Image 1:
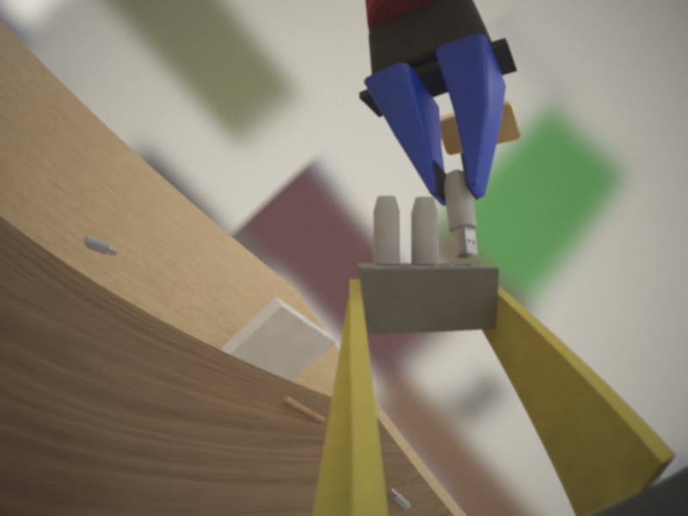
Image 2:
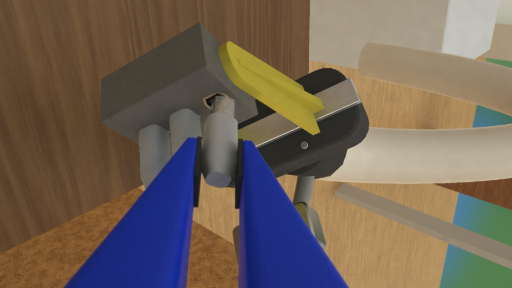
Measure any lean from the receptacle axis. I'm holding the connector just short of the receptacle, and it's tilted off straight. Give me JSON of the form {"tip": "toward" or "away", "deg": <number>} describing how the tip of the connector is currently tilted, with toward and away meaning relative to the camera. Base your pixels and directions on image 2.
{"tip": "away", "deg": 15}
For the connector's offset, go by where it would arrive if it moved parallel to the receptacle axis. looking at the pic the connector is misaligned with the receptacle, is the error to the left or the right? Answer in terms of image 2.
to the right
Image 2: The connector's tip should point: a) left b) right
a
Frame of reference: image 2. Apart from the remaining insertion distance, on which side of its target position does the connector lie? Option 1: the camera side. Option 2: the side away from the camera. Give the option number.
1
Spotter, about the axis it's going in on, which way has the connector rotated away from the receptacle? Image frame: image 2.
Counterclockwise
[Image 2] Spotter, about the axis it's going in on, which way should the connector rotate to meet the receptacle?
Clockwise
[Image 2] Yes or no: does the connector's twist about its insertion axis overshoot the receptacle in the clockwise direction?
No
